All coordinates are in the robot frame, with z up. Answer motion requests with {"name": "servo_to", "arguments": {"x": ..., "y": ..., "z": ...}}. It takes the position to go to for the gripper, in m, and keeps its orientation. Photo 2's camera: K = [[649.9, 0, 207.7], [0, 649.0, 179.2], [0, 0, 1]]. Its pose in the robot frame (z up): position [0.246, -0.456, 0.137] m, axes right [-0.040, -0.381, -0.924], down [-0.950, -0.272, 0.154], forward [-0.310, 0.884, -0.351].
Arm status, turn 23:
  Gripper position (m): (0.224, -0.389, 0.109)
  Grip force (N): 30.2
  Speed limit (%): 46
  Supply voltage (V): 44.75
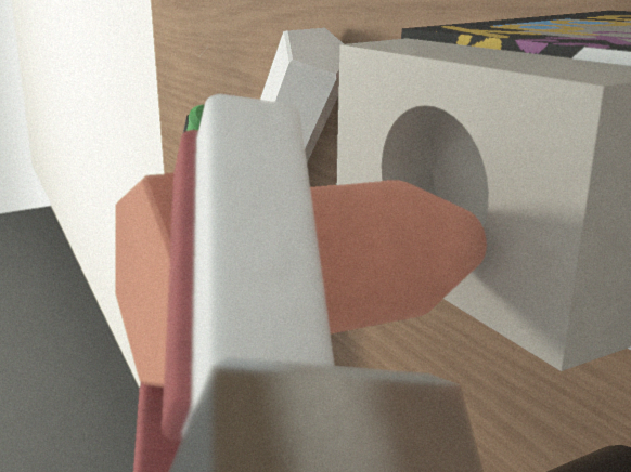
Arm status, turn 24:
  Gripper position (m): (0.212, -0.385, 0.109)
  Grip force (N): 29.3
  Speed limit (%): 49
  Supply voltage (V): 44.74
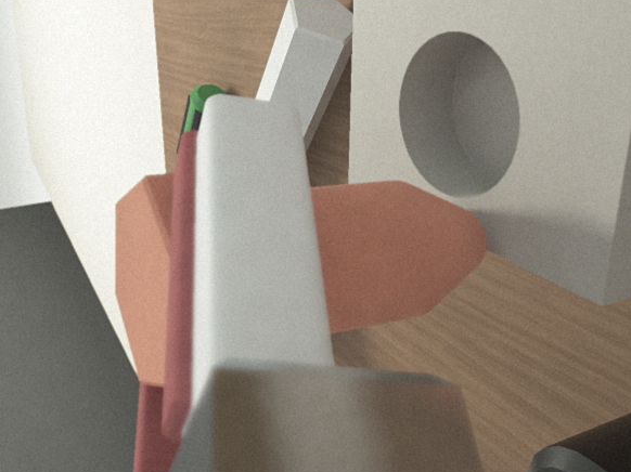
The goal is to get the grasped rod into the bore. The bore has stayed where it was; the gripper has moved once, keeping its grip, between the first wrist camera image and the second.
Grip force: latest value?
29.3 N
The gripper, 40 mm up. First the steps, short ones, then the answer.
Now at (0.212, -0.385, 0.109)
Move by (0.000, 0.000, 0.040)
x: 0.212 + 0.000 = 0.212
y: -0.385 + 0.000 = -0.385
z: 0.109 + 0.040 = 0.149
So: {"name": "servo_to", "arguments": {"x": 0.212, "y": -0.385, "z": 0.149}}
